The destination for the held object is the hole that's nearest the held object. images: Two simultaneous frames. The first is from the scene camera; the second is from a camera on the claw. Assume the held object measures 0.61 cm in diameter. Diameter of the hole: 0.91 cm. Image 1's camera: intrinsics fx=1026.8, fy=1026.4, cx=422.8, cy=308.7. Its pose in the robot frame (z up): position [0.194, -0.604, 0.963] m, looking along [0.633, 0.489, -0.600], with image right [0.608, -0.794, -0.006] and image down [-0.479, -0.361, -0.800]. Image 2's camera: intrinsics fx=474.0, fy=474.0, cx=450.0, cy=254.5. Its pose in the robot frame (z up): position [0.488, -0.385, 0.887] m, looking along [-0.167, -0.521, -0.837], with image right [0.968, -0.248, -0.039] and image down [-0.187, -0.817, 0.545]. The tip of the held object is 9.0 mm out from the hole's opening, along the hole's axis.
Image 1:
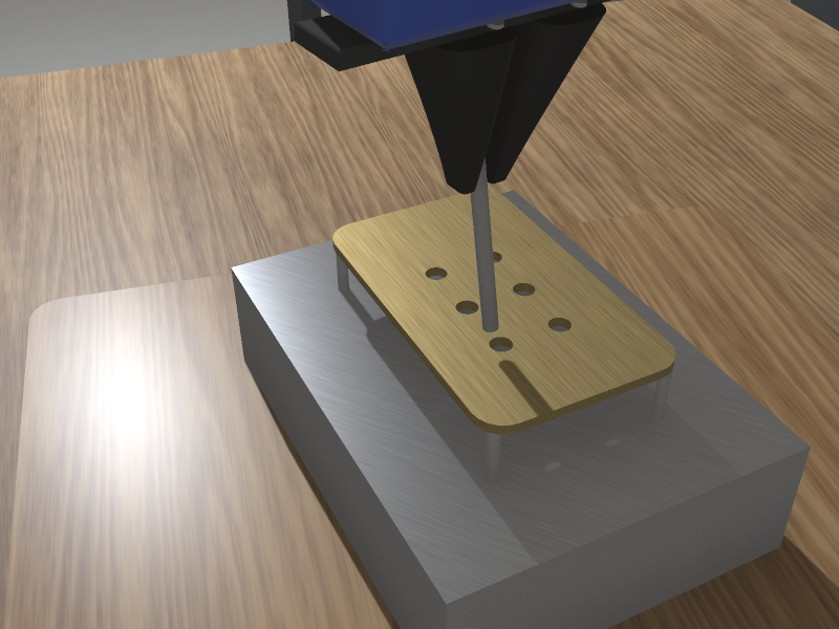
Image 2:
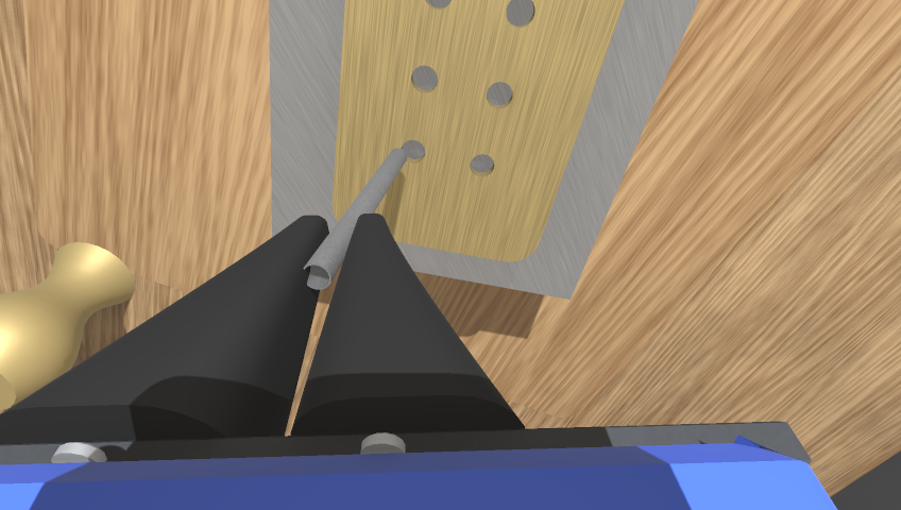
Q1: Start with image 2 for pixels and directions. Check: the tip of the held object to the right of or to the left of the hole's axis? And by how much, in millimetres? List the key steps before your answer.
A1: Tip at (398, 156), hole at (412, 151)
Gap along the axis ≈ 9.0 mm
Pushed straight in, it lands at (401, 147)
Its miss has a component of 12.1 px to the left
Scale that way ≈ 2.73 px/mm
Offset = 12.1 / 2.73 = 4.4 mm
Answer: left, 4.4 mm
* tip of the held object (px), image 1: (490, 327)
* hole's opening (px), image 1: (501, 344)
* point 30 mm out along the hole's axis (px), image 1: (504, 279)
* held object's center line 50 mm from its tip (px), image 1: (480, 211)
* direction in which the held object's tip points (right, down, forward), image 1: [0.11, 0.81, 0.57]
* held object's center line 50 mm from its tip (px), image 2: (361, 211)
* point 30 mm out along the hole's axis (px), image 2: (403, 186)
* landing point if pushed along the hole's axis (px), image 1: (489, 346)

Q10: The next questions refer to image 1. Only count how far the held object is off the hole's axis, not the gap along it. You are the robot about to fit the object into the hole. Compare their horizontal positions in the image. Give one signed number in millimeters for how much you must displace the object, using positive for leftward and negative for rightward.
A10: -4.1 mm
